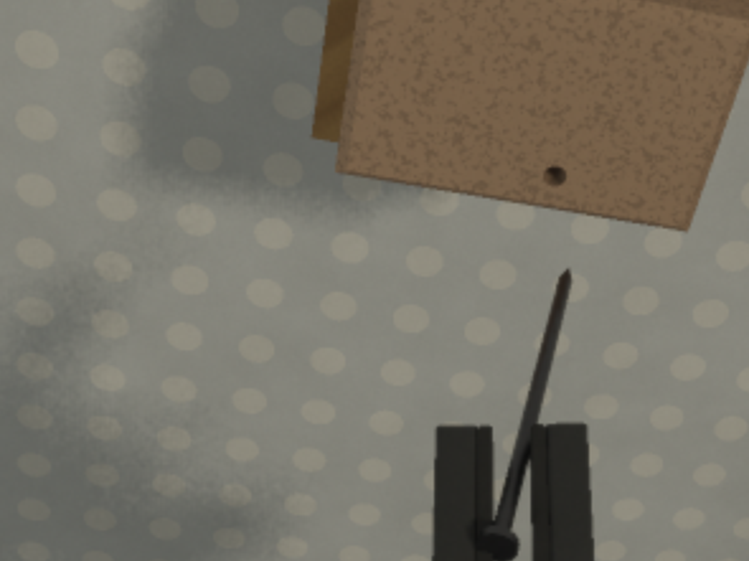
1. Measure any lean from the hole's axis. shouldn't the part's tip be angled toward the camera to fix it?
yes
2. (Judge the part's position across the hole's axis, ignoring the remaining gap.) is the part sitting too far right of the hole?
yes
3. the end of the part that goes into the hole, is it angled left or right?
right
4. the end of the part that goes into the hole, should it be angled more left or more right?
left
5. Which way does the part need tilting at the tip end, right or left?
Left
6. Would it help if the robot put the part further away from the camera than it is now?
Yes
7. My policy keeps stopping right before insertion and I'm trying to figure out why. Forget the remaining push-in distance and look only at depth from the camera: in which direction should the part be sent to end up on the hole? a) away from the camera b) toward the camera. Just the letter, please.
a
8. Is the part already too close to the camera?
Yes
